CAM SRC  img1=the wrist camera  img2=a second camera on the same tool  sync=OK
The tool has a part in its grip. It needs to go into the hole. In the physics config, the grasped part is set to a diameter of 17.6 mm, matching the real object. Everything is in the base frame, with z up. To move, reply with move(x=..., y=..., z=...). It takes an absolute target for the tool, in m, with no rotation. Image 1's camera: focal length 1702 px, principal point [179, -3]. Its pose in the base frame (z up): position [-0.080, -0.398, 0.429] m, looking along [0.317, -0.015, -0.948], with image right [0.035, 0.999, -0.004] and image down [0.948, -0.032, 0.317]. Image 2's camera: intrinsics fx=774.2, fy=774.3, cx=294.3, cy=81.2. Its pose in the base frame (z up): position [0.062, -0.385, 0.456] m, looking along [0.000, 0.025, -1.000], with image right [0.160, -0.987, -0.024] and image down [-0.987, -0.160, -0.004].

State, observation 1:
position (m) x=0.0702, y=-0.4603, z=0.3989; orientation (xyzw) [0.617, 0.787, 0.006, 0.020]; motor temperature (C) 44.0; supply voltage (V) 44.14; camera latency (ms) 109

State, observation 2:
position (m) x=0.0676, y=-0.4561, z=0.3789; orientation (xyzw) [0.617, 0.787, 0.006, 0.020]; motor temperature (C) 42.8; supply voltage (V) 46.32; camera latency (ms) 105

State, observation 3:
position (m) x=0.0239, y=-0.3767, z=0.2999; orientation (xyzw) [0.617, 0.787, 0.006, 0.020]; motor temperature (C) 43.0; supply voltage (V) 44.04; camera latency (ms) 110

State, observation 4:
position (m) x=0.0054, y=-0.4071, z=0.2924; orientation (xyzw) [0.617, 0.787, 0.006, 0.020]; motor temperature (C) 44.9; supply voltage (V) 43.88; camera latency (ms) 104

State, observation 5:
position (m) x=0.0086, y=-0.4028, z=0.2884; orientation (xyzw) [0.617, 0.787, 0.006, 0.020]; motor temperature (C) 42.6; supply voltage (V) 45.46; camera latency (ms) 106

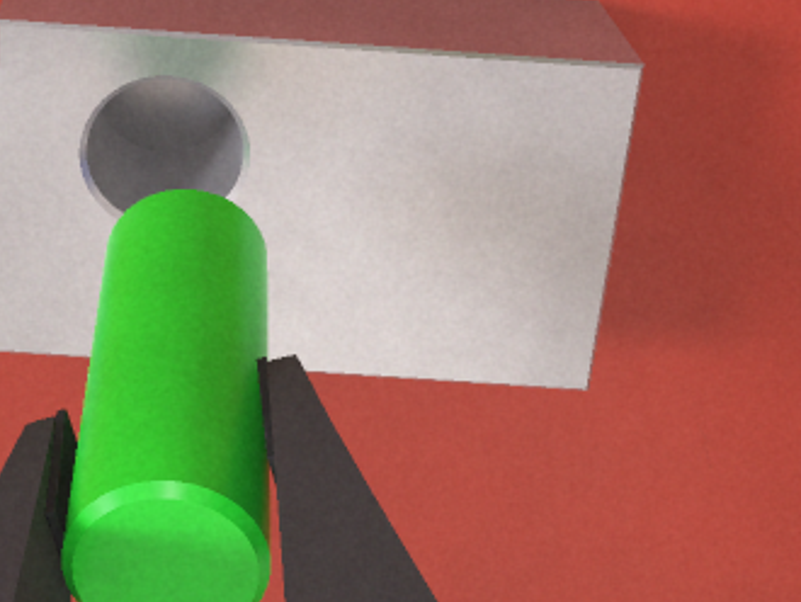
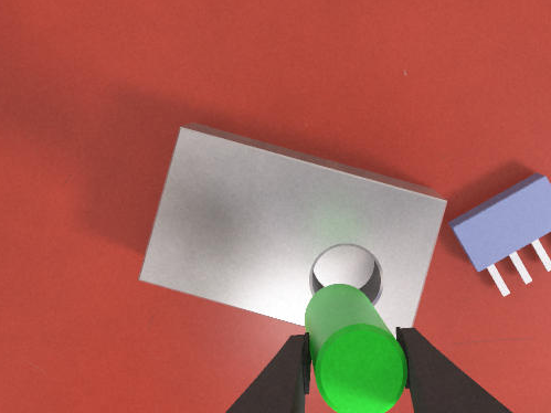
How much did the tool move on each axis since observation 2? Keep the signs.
x=-0.0590, y=0.0533, z=-0.0905
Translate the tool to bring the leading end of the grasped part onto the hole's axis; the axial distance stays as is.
move(x=0.0106, y=-0.4057, z=0.2884)
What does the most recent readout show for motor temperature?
42.6 C
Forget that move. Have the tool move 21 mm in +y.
move(x=0.0086, y=-0.3818, z=0.2884)
